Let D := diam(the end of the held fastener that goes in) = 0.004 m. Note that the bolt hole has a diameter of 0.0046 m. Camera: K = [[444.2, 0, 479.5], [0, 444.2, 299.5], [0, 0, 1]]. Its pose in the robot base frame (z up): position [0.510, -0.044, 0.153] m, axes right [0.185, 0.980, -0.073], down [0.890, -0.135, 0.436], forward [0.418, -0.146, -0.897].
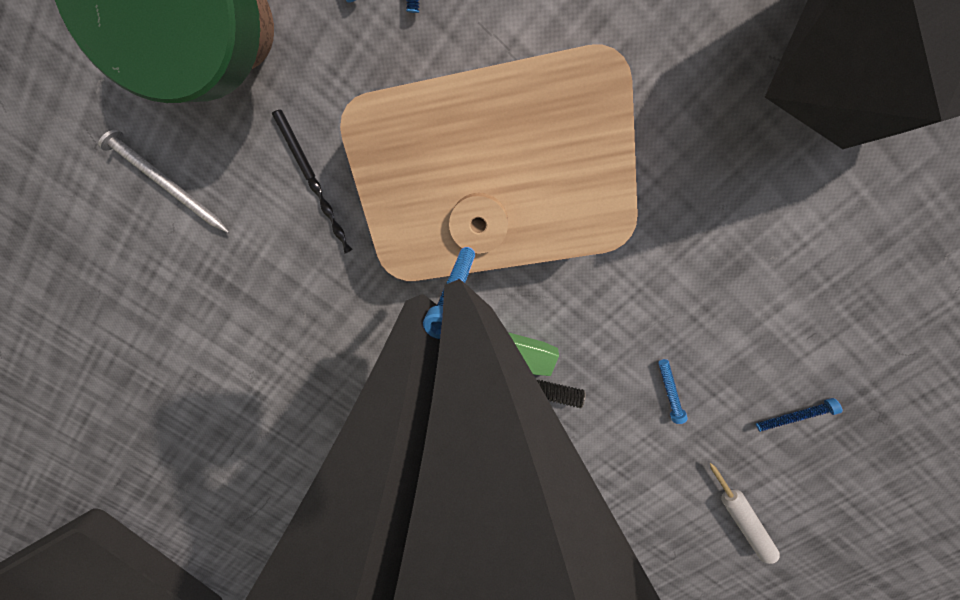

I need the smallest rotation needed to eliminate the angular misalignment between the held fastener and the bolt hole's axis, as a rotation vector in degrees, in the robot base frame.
[-7, -8, 0]
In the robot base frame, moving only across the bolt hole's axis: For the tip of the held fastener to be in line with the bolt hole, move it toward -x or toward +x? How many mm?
-x, 1 mm
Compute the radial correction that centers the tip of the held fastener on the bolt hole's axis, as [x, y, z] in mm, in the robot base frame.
[-1.1, 1.3, 0.0]
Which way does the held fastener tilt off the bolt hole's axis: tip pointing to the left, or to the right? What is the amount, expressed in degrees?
Right, 3 deg
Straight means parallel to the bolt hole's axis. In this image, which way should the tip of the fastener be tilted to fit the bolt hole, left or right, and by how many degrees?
Left, 3 degrees
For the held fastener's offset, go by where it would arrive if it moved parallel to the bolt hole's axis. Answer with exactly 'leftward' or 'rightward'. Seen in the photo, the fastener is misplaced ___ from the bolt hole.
leftward
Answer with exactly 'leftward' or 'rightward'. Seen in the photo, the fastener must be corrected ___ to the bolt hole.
rightward
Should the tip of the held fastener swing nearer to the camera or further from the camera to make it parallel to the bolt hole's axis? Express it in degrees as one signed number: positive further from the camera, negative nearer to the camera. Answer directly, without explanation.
10
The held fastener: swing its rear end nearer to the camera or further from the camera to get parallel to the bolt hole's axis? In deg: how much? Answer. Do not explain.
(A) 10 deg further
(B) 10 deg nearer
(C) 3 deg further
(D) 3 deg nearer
B
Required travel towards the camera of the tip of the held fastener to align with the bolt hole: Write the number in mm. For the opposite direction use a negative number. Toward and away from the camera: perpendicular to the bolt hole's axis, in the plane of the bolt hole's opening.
2
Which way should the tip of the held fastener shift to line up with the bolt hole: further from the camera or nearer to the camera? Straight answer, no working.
Nearer
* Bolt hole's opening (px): (478, 225)
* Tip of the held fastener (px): (467, 253)
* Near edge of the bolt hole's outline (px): (480, 218)
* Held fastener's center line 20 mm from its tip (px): (449, 298)
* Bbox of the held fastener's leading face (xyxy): [460, 246, 475, 260]
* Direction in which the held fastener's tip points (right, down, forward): [0.17, -0.57, 0.81]
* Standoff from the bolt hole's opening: 20 mm
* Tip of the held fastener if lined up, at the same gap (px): (472, 248)
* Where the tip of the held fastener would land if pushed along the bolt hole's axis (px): (474, 229)
